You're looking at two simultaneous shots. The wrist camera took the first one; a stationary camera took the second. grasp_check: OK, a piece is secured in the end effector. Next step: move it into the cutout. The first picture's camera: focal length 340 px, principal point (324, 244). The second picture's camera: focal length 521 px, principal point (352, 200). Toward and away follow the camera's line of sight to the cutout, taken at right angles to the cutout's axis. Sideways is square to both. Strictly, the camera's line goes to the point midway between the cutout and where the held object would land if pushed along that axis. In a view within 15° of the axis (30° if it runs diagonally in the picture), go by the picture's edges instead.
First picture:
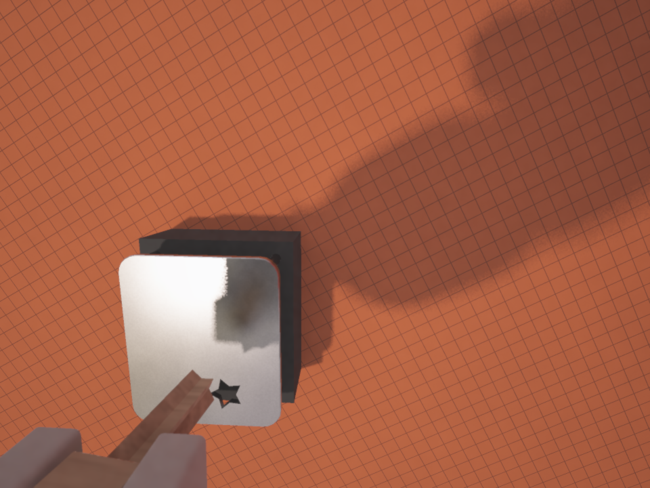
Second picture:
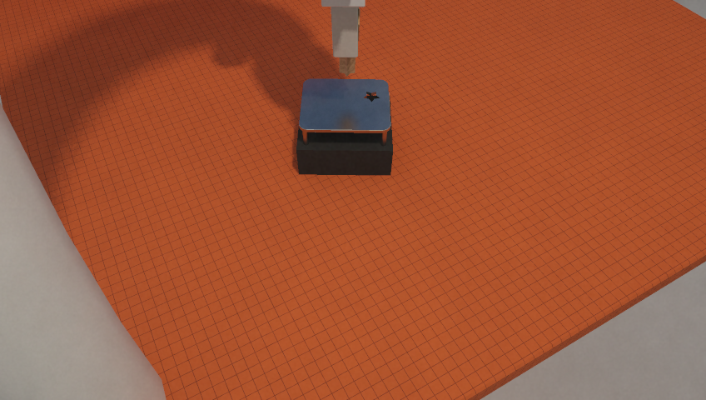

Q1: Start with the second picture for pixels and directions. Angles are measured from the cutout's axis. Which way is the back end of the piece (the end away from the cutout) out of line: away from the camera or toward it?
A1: Toward it

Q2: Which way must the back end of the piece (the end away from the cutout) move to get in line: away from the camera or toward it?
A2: Away from the camera
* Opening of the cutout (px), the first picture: (226, 394)
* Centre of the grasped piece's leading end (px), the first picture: (198, 387)
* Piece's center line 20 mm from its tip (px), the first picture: (165, 425)
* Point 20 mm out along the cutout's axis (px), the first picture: (210, 424)
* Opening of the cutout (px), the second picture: (371, 96)
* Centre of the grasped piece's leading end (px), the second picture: (347, 70)
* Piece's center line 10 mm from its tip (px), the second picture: (347, 62)
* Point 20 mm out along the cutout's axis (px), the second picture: (372, 78)
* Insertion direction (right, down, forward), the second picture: [-0.01, 0.63, 0.78]
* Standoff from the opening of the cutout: 2.84 cm
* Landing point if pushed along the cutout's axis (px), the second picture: (347, 95)
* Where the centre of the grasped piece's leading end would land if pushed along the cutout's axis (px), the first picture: (224, 349)

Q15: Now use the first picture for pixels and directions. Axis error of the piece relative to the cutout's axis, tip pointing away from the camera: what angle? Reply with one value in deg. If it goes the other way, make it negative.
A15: -4

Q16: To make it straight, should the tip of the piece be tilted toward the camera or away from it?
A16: The tip should be tilted 4° away from the camera.
